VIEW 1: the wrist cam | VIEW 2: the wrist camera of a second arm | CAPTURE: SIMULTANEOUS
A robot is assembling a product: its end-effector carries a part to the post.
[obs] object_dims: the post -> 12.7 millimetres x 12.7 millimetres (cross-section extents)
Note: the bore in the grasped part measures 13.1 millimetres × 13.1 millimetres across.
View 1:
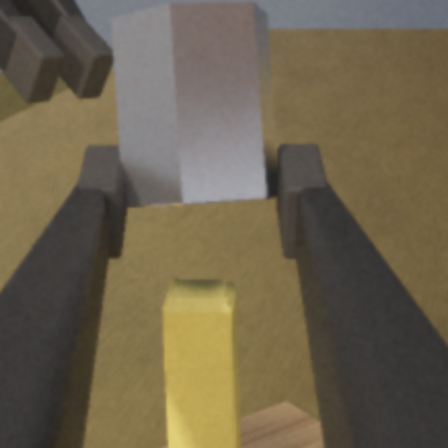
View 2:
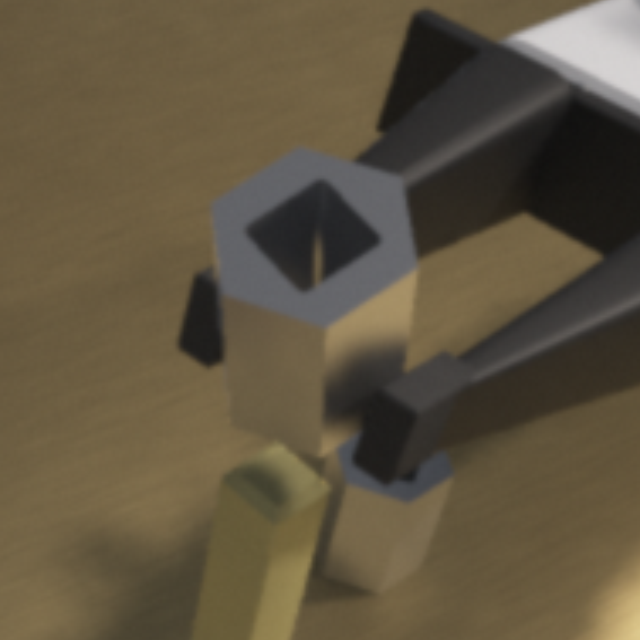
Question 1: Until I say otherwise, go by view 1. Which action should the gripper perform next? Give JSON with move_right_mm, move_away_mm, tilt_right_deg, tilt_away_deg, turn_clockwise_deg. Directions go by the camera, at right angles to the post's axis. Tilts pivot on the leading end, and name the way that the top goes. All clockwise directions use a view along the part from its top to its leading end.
{"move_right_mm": -1.1, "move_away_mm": 4.3, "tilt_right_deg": 2, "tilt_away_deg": -16, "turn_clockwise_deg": -7}
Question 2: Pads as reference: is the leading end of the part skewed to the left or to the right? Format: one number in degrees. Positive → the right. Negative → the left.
+3.5
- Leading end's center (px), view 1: (203,202)
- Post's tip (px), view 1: (199,288)
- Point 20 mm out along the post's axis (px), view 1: (196,183)
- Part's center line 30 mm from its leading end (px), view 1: (191,31)
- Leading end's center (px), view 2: (308,375)
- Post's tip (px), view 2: (277,475)
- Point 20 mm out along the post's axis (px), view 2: (298,381)
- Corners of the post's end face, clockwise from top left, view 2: (230,471), (277,440), (325,479), (277,511)
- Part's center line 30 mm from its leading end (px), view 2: (312,248)
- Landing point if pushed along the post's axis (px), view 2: (289,457)
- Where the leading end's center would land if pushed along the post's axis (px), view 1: (206,297)
